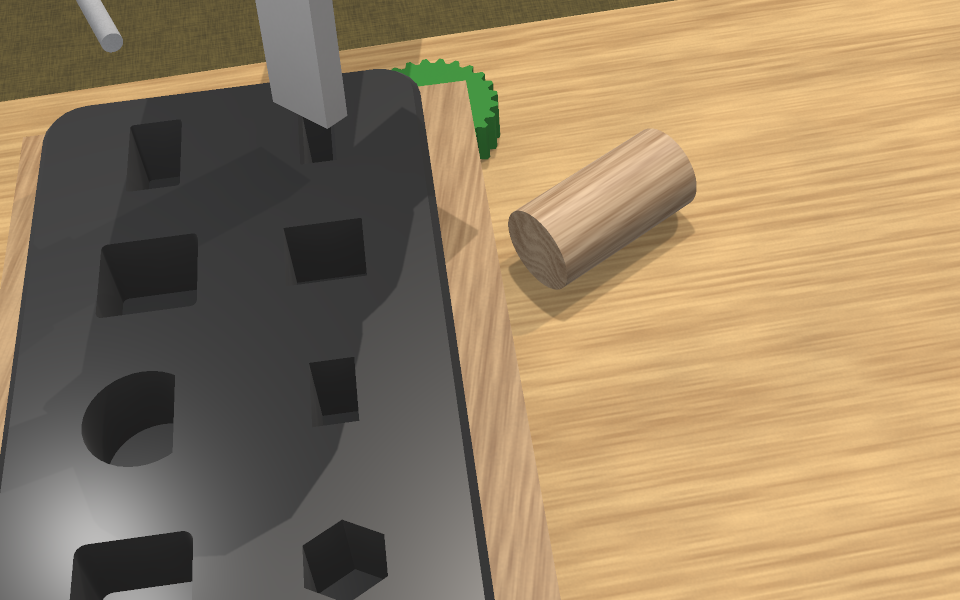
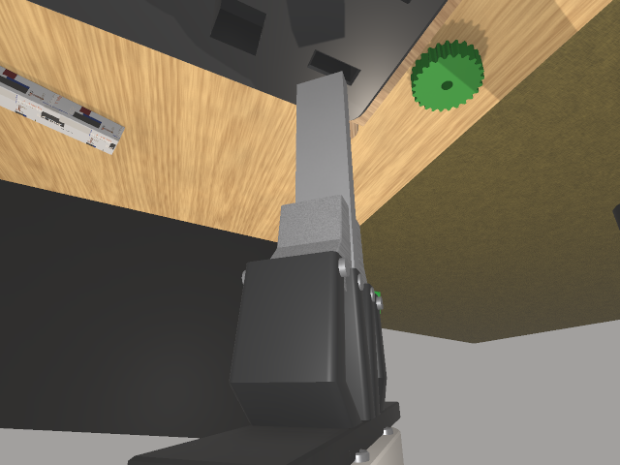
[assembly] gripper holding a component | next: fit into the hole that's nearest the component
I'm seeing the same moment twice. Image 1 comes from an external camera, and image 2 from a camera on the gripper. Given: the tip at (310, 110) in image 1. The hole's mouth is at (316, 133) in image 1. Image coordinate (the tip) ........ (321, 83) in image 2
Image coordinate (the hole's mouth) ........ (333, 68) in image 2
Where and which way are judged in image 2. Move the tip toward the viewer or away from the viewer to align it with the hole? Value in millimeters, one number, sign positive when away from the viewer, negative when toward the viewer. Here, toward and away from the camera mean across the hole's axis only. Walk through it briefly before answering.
Image 2: tip at (321, 83), hole at (333, 68)
Image 1: tip at (310, 110), hole at (316, 133)
Let g be the gap along the axis, d the offset away from image 2's camera, and s the offset to the right in image 2
s ≈ -4.5 mm
In image 2 it looks 5.8 mm out along the axis: 0.6 g + 0.8 d + 0.02 s = 5.8
In image 1 it looks -0.4 mm across the axis (right is positive): 0.96 d - 0.26 s = -0.4
Solving: g = 12.0 mm, d = -1.6 mm
=> 1.6

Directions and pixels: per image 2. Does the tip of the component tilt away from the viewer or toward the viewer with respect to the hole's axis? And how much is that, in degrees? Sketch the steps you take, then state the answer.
If it were straight, the component would be seen about 39° from end-on
It's seen about 43° from end-on
Its back end leans 43 - 39 = 4° away from the viewer, so its tip points toward the viewer
=> 4° toward

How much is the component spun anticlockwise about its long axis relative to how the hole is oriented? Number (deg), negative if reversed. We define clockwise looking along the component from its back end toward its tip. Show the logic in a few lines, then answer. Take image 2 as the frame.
Across its tip, its midline runs from (301, 89) to (343, 77)
Matched to the hole, that would run from (301, 76) to (341, 89)
So it's rolled about 43° anticlockwise
=> 43

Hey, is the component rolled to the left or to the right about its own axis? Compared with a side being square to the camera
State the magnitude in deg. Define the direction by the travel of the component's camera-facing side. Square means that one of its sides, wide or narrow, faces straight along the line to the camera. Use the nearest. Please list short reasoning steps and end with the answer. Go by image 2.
Across its tip, its midline runs from (301, 89) to (343, 77)
Square to the camera, that would run from (299, 84) to (344, 82)
So it's rolled about 18° to the left
=> 18° left

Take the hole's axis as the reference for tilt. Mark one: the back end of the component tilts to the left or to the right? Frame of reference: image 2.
right

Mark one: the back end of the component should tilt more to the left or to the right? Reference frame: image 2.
left

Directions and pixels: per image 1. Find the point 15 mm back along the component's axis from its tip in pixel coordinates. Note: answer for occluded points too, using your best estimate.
(302, 58)

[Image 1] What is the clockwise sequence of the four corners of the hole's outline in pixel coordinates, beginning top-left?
(301, 110), (328, 107), (332, 157), (304, 161)

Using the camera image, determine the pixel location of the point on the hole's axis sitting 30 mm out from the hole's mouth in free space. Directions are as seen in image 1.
(297, 40)

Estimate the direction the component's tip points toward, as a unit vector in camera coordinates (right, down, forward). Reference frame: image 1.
[0.04, 0.73, 0.68]

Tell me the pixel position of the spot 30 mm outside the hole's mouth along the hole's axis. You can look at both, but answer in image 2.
(329, 119)

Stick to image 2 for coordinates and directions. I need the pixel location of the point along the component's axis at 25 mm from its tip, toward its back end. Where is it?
(323, 132)

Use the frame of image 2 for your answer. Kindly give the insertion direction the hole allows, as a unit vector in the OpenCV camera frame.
[0.08, -0.88, 0.47]

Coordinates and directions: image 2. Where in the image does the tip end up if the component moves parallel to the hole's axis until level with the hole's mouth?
(323, 64)

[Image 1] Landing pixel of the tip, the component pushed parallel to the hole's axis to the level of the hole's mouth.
(317, 146)
